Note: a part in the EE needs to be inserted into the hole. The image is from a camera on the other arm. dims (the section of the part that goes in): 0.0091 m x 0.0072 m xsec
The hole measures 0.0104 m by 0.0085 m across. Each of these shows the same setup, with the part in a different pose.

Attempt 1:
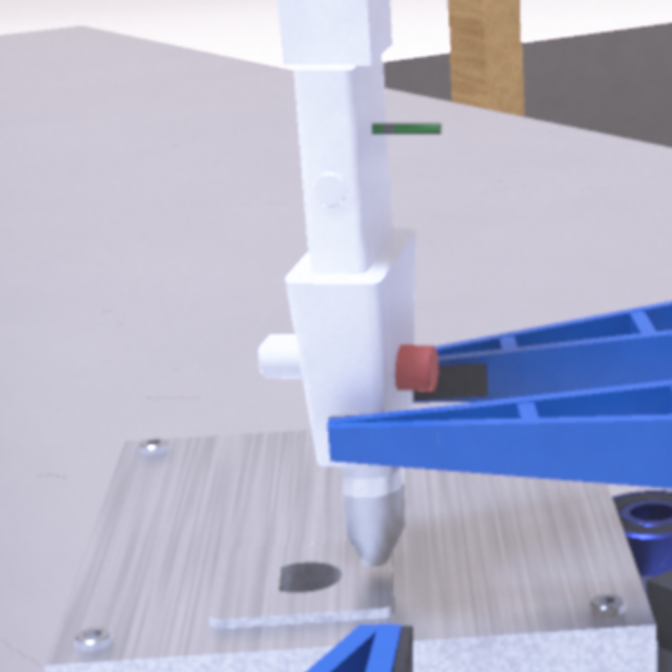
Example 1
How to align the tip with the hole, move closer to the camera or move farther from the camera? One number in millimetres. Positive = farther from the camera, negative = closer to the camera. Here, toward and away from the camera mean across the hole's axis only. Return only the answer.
0
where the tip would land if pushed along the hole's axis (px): [375, 571]

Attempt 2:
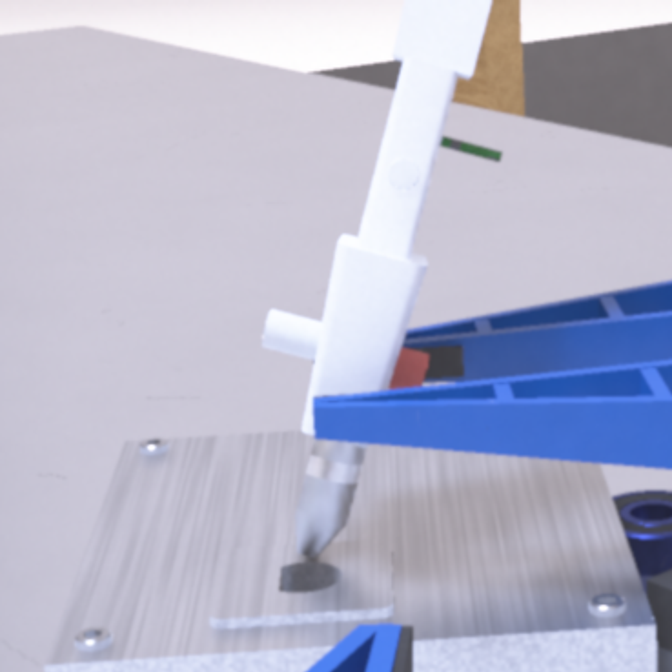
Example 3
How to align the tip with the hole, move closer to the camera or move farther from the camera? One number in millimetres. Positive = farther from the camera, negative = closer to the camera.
-7
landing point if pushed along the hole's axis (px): [305, 558]

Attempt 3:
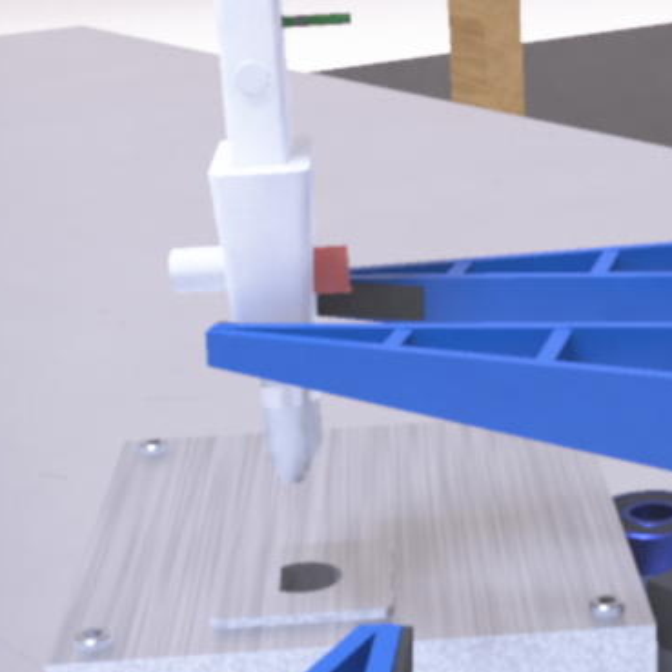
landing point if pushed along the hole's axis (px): [299, 577]

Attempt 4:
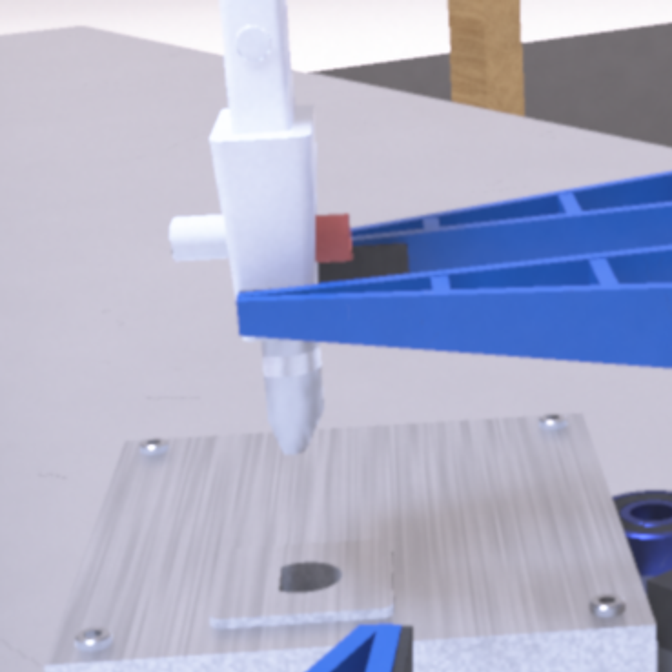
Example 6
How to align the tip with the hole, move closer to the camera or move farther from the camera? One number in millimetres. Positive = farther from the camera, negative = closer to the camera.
0
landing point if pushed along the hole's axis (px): [303, 577]

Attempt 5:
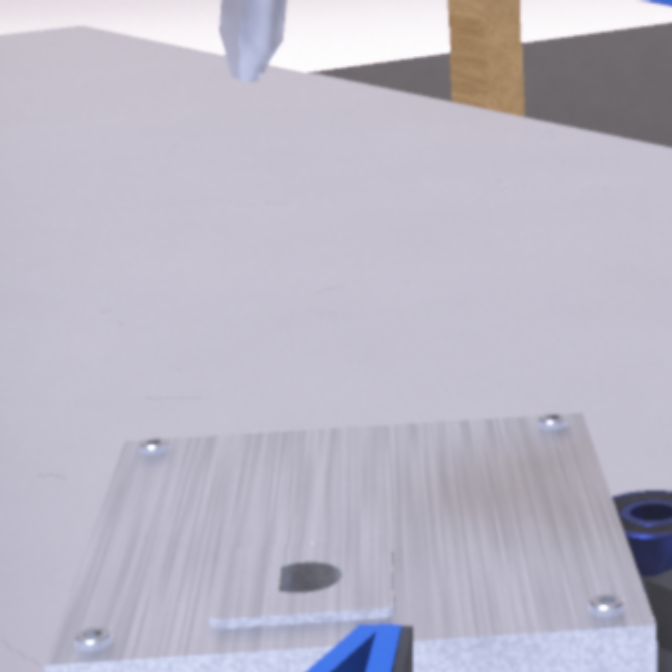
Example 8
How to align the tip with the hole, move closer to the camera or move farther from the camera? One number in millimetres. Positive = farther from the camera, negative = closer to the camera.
-11
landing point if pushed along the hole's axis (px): [285, 548]

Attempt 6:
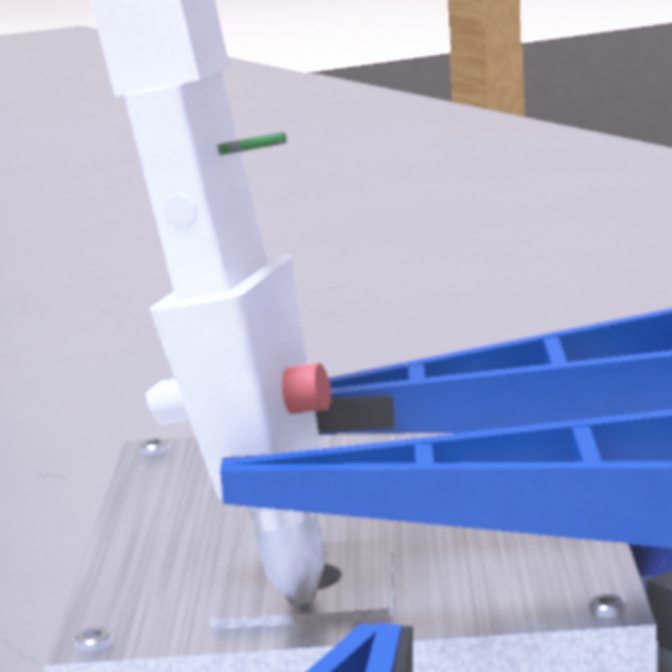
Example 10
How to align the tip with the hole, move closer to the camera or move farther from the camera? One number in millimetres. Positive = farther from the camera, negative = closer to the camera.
+8
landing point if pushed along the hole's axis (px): [302, 602]

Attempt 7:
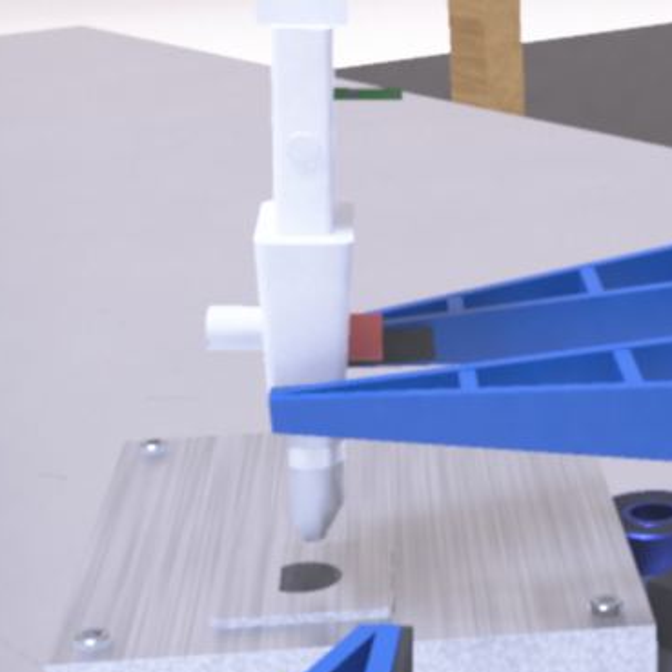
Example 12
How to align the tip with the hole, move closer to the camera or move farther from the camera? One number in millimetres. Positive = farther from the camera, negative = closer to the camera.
0
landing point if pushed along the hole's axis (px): [314, 575]

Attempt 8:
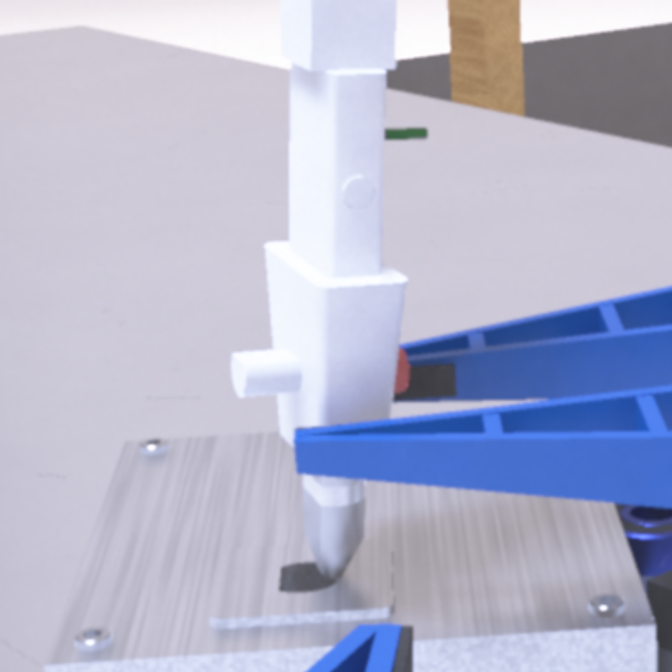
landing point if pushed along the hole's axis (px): [329, 575]
